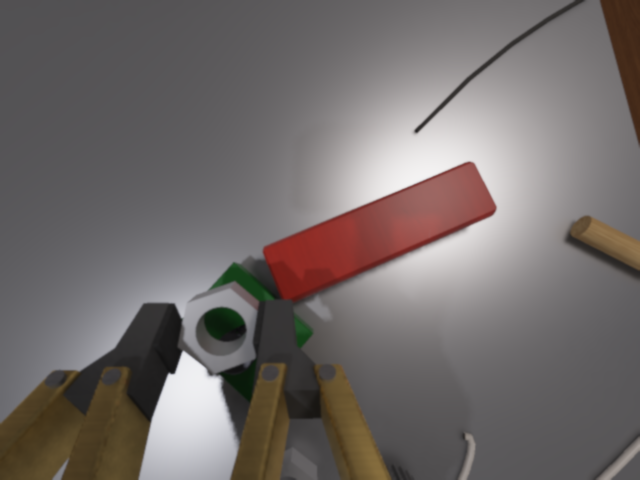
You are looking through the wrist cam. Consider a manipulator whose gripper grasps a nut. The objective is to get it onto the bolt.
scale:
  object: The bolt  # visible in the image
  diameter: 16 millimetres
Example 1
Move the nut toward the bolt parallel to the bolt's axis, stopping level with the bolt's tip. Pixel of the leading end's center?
(229, 319)
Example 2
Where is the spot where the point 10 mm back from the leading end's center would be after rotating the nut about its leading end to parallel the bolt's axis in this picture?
(219, 322)
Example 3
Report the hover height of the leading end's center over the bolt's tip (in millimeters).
3.0 mm
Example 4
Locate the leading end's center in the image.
(227, 319)
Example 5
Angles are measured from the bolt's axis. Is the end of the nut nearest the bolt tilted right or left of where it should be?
left
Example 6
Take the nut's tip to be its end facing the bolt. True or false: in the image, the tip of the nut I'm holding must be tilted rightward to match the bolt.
True
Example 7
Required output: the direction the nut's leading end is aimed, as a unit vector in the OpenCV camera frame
[-0.13, -0.05, 0.99]
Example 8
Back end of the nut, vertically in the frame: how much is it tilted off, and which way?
10°, down
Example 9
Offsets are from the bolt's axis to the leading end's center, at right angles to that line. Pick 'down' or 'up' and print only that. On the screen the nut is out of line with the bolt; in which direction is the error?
up
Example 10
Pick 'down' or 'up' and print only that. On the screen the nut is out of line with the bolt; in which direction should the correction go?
down
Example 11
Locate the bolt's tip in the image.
(233, 353)
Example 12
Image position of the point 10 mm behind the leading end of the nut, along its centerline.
(223, 328)
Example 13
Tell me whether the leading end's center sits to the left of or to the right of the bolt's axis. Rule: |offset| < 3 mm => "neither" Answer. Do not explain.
neither
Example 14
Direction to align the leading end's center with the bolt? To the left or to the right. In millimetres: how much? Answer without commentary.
Right, 2.1 mm
